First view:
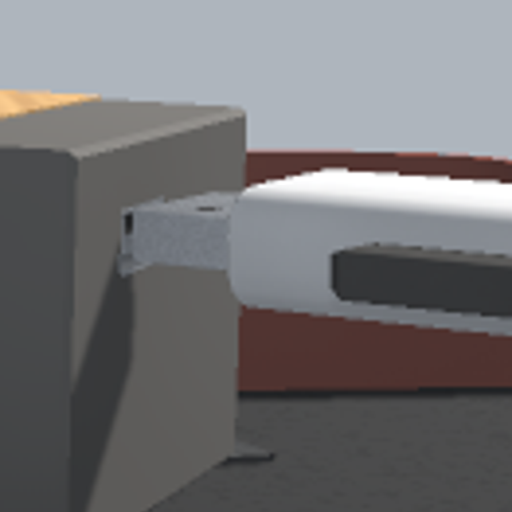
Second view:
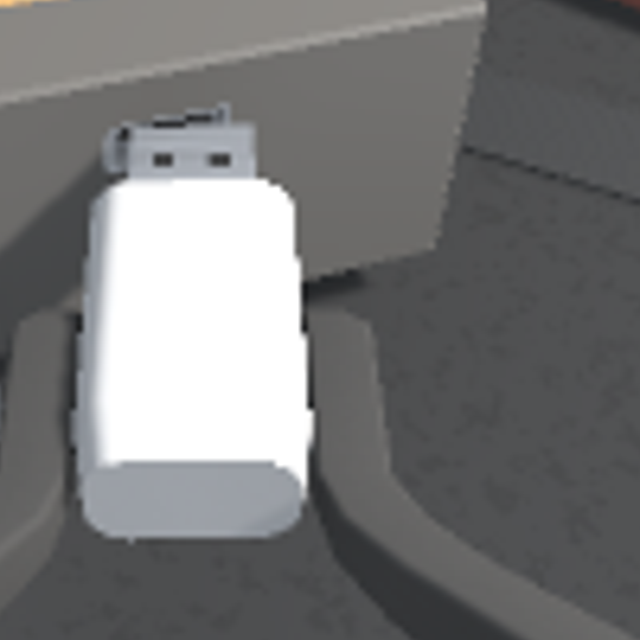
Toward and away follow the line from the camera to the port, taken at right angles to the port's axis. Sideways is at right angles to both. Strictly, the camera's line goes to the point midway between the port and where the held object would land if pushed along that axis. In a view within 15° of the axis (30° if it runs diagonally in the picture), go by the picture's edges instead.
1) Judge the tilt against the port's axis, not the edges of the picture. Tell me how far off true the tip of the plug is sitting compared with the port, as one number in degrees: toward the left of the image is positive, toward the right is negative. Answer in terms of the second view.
-19°

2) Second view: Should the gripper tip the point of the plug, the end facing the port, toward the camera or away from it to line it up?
Toward the camera

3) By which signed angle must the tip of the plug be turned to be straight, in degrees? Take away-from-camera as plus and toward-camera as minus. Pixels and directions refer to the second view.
-11°

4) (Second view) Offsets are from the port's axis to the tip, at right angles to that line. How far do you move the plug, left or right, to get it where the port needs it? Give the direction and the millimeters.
1.7 mm left

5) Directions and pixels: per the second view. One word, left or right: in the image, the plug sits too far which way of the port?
right
